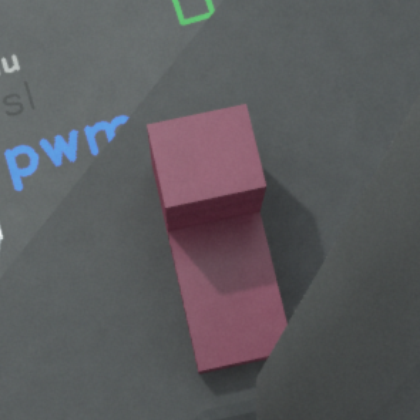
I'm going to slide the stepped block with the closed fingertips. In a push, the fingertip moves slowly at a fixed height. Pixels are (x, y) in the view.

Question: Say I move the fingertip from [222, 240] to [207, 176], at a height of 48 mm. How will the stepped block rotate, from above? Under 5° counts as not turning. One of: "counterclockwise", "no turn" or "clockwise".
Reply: no turn
